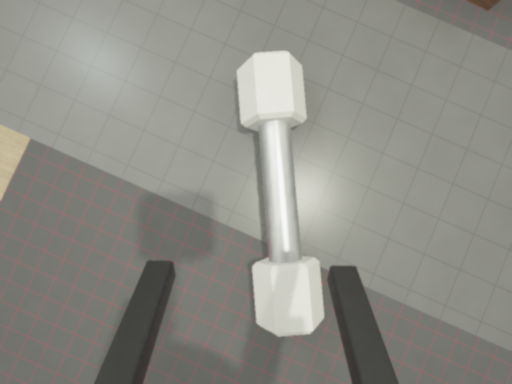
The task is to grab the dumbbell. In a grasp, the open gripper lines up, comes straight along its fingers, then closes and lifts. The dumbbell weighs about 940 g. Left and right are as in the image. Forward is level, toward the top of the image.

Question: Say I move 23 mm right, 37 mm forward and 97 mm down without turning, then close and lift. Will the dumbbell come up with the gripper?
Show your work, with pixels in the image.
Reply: Open fingertips: (240, 191) and (326, 194)
Their height above the table: 20 mm
Way in: clear.
The fingers overlap it by 20 mm from their tips.
Width at the pads: 24 mm
Once gripped, the pads press on it about 5° from head-on.
Weight: about 940 g
Center of mass: (279, 191)
The pads can hold that.
Answer: Yes
